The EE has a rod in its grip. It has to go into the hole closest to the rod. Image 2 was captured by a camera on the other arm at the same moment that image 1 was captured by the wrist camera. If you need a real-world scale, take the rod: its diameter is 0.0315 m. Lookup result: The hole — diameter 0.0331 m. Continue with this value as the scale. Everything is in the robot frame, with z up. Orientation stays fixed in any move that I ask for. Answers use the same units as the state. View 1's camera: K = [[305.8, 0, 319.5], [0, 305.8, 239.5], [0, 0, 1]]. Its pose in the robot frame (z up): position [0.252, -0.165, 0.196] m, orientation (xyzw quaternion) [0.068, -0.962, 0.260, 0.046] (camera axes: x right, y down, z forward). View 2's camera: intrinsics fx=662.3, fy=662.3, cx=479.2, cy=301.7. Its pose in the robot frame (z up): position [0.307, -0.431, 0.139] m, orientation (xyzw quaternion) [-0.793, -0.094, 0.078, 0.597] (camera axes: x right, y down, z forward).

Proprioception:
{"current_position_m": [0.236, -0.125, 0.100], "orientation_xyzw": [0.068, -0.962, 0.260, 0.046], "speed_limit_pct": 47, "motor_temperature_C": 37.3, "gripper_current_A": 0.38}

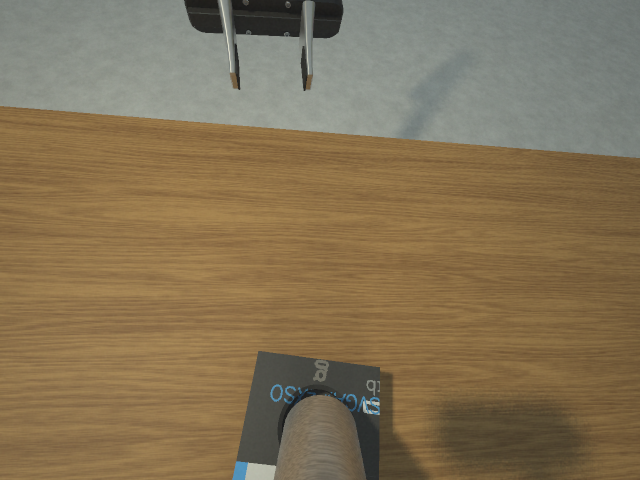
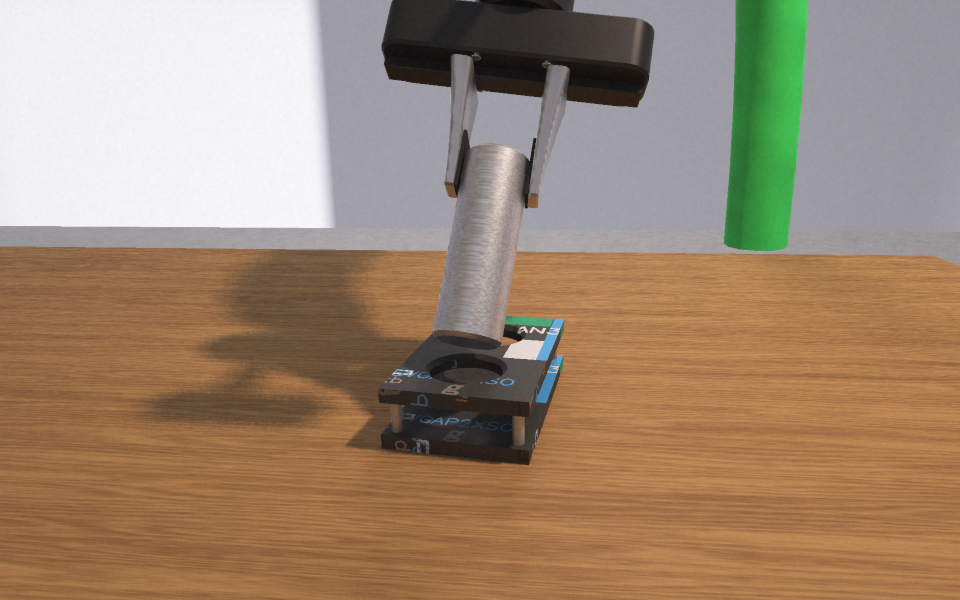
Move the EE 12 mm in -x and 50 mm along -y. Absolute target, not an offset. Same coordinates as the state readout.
[0.224, -0.175, 0.100]
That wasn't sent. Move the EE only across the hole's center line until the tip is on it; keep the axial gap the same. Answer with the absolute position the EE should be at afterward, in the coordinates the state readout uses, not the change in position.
[0.236, -0.125, 0.100]
